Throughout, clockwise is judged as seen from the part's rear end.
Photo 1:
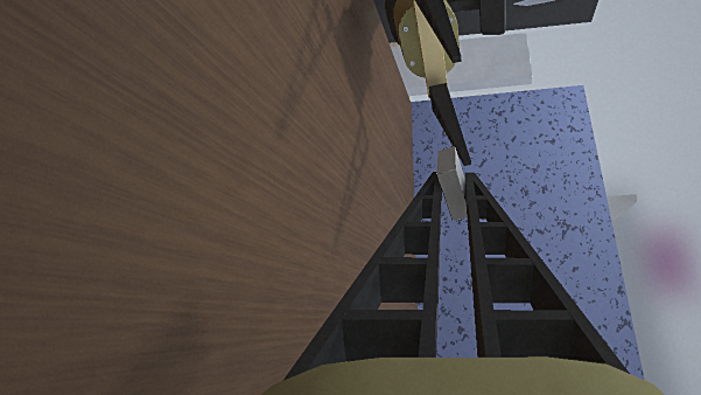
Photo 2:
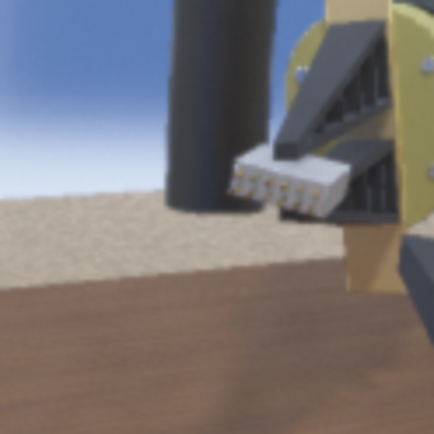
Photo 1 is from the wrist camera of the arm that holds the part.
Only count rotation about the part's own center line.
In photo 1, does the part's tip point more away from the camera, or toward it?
Away

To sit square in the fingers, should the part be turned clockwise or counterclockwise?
Clockwise
